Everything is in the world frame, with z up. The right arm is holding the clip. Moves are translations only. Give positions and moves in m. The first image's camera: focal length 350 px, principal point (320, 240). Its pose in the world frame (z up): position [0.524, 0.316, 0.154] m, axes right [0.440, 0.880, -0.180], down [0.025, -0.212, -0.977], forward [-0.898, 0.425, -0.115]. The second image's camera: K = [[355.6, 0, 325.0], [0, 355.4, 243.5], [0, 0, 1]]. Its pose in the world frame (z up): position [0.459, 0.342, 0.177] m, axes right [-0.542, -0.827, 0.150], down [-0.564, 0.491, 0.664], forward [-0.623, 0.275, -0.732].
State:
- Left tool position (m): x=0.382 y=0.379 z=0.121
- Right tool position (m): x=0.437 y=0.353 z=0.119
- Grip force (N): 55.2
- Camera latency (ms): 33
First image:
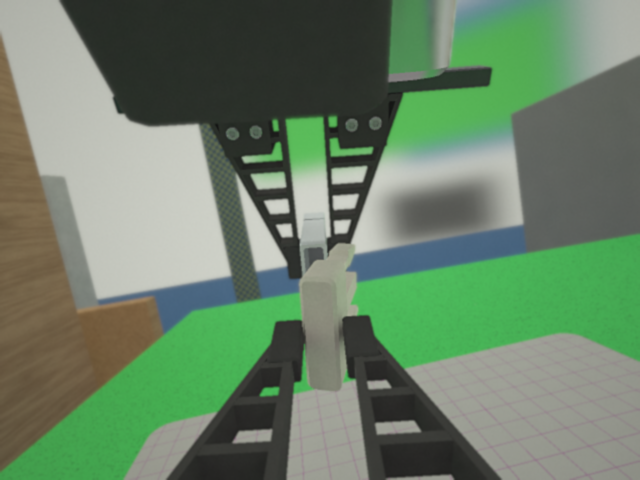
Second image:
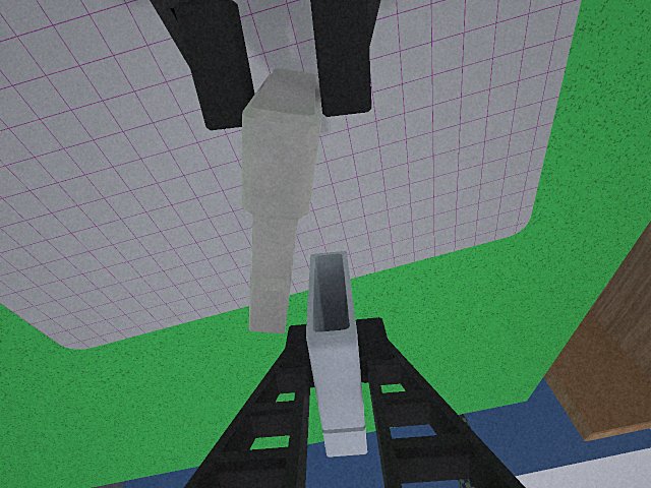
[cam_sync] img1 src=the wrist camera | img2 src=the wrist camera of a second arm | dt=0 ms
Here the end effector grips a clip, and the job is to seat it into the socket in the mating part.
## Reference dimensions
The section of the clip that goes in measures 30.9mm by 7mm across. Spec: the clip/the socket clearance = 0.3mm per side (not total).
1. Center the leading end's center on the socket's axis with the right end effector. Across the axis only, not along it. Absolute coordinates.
x=0.430 y=0.342 z=0.117

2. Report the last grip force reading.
55.2 N

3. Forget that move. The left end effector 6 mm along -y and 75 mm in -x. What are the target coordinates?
x=0.307 y=0.373 z=0.121
